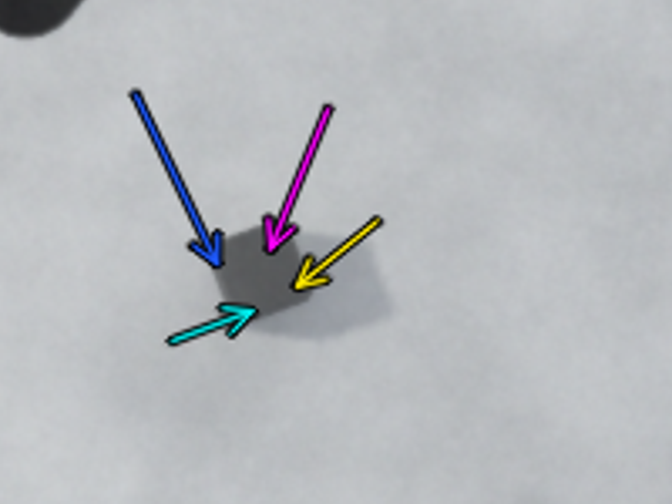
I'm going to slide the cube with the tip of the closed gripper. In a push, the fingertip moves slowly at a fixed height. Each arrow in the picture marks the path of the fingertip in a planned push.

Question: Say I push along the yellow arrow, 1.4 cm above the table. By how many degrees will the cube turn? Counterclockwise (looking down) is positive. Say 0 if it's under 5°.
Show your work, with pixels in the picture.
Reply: The push goes from (377, 221) to (297, 286).
In the picture, it goes mostly left.
The center of mass is at (259, 273).
The push's line passes below the center of mass.
Pushing left, below the center of mass, turns it clockwise.
Answer: -37
